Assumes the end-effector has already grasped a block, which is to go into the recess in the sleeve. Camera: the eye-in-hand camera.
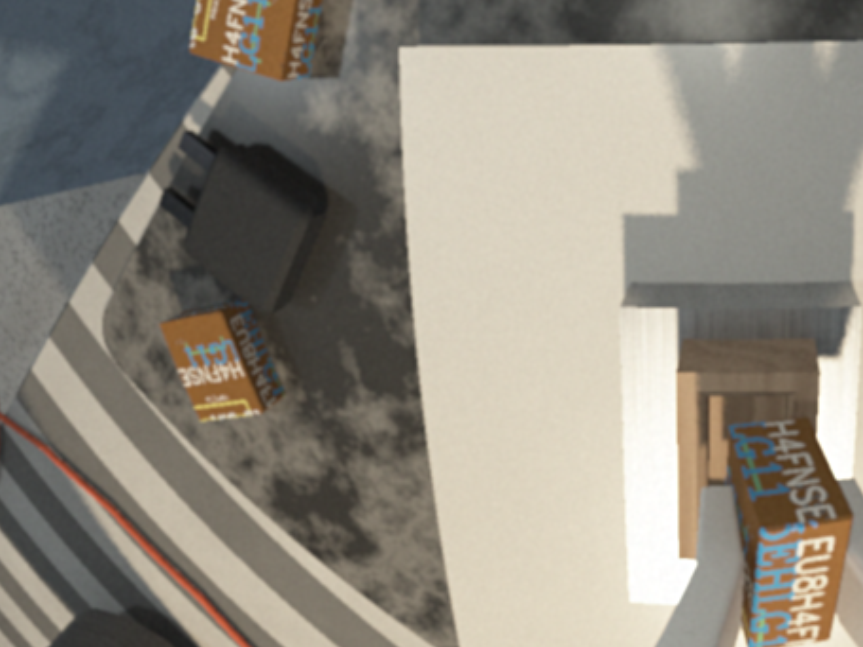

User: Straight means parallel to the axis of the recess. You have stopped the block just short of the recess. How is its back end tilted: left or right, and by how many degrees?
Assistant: Right, 12°
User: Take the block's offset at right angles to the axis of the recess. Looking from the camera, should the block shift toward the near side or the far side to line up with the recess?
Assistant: Far side
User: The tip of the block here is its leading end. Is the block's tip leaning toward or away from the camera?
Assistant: It's leaning toward the camera.
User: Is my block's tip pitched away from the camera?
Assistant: No.
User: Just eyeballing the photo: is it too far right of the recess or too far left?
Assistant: It's too far right.
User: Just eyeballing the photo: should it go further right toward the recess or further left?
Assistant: It should go further left.
